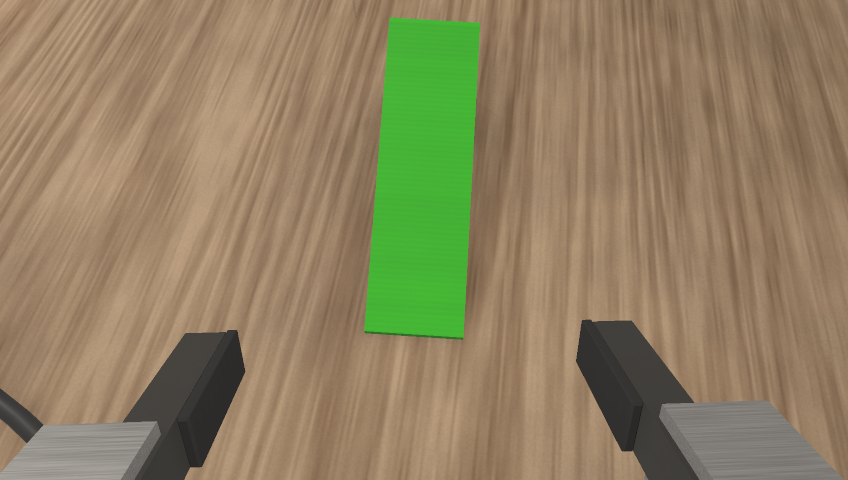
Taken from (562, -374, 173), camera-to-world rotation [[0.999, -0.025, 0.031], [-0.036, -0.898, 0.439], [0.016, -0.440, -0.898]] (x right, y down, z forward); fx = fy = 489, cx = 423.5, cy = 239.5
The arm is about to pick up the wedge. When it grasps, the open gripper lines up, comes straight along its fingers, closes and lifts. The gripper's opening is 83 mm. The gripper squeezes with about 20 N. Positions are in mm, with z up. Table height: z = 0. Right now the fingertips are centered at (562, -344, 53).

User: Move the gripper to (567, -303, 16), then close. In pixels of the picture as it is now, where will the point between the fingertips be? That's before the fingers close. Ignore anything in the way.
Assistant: (423, 256)

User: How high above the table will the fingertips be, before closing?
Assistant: 16 mm

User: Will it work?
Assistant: No
